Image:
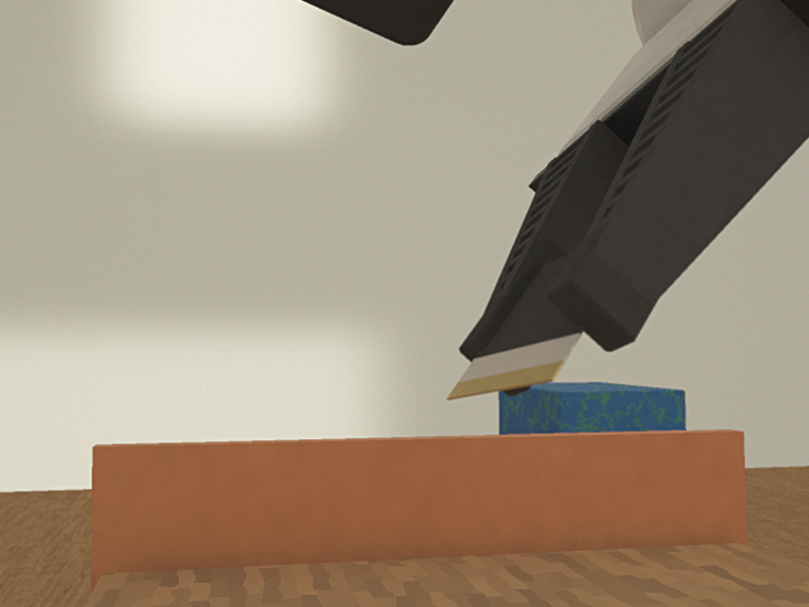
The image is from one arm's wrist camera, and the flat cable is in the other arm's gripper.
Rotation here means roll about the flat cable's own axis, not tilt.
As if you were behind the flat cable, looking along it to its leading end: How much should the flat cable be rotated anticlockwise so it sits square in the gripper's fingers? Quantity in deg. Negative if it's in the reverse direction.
-11
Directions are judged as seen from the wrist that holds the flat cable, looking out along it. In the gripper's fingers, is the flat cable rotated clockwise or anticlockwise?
Anticlockwise
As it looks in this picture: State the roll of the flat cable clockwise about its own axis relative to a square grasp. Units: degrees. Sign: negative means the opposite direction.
11
